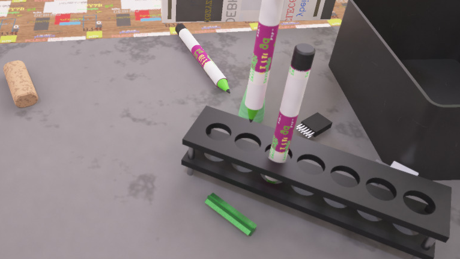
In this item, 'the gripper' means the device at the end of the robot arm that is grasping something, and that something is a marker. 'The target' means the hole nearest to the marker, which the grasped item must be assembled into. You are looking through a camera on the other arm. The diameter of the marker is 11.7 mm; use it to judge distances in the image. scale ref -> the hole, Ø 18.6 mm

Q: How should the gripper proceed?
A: It's lined up and straight, so guide it straight in.
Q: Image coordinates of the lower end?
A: (250, 122)
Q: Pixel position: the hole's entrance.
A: (247, 141)
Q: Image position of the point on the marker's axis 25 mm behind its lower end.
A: (255, 93)
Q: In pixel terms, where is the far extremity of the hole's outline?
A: (249, 133)
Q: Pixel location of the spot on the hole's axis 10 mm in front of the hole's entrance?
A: (249, 131)
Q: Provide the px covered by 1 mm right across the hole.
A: 1.4
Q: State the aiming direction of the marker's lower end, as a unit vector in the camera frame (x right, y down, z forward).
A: [-0.01, 0.75, 0.66]
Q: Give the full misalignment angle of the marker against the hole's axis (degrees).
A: 0
